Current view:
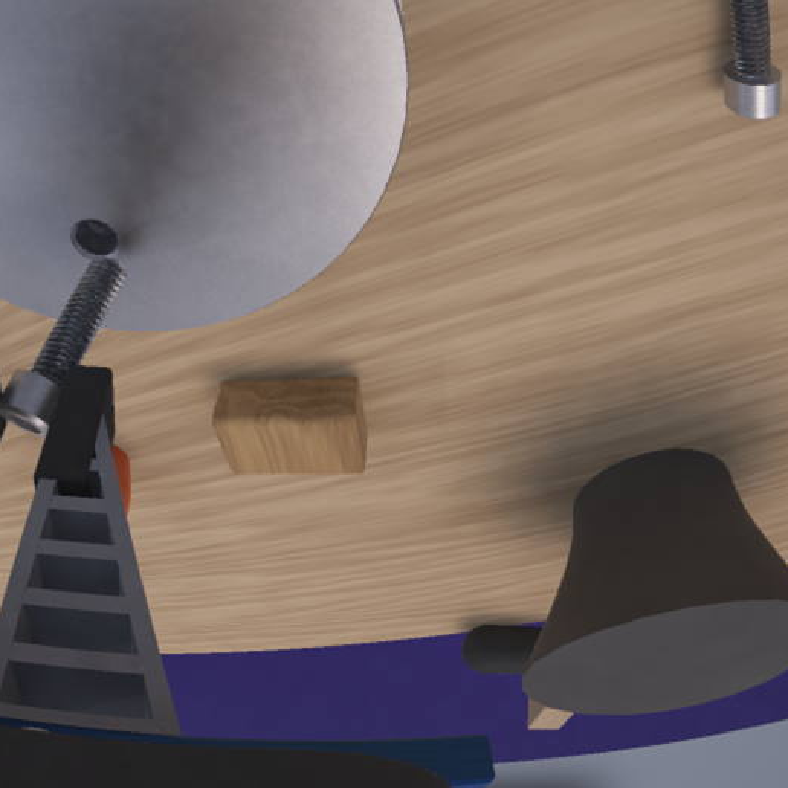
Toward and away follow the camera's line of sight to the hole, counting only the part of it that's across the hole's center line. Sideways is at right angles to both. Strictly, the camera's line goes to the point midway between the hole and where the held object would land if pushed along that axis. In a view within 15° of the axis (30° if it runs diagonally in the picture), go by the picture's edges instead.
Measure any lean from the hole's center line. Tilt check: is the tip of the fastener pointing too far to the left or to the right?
right

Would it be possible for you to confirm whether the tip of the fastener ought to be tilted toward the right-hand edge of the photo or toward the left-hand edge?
It ought to be tilted toward the left-hand edge.

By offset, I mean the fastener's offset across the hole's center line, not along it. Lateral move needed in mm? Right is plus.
-5.1 mm

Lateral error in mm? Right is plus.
5.1 mm

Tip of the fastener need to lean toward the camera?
No

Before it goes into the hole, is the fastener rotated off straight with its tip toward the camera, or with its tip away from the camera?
It's rotated with its tip toward the camera.
